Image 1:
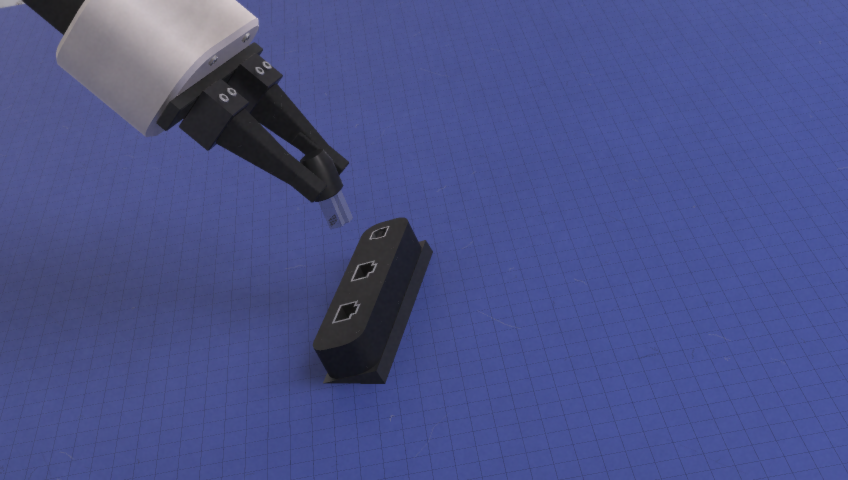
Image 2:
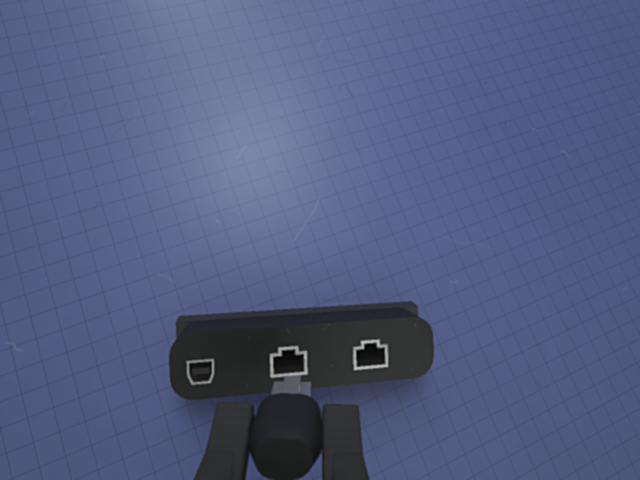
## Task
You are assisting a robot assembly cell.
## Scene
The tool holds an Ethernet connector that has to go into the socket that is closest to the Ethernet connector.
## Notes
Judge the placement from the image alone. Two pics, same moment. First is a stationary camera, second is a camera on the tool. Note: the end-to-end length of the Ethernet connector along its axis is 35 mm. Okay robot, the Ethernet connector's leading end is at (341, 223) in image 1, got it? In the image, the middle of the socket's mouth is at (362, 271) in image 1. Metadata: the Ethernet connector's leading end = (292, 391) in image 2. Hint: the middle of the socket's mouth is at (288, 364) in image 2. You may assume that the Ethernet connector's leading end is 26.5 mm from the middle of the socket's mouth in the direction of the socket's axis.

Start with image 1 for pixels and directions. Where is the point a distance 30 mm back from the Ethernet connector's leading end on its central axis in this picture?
(315, 164)

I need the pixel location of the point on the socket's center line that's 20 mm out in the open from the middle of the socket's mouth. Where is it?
(344, 236)

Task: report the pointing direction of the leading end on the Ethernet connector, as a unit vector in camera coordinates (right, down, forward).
[0.36, 0.88, 0.30]

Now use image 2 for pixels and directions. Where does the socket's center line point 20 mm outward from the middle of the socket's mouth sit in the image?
(293, 385)

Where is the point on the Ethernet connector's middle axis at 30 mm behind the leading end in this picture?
(285, 447)

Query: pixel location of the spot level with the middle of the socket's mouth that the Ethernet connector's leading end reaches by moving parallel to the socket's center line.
(286, 361)

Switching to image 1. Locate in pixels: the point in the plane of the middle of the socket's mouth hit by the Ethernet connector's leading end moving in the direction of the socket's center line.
(365, 269)

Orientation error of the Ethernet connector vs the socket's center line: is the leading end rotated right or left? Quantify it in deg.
left, 4°

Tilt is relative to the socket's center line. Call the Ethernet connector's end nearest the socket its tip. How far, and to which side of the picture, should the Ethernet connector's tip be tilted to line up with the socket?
4° to the right

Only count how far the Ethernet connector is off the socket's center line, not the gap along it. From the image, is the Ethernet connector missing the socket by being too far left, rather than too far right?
No

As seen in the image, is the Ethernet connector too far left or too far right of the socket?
Too far right

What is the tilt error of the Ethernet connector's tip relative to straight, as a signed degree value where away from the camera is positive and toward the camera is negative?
-8°

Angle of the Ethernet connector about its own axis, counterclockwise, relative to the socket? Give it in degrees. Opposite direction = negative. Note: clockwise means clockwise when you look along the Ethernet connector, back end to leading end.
-3

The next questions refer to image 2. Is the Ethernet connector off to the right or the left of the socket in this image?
The left

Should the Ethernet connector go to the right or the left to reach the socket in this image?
The right
